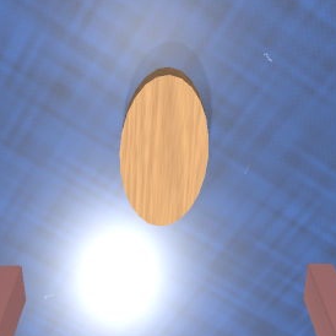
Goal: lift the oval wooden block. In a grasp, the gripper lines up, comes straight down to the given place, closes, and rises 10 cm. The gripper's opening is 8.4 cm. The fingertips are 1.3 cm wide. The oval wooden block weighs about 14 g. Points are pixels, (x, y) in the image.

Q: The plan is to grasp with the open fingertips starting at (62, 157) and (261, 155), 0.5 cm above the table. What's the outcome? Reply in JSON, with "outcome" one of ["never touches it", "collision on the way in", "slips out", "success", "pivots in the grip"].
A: {"outcome": "success"}
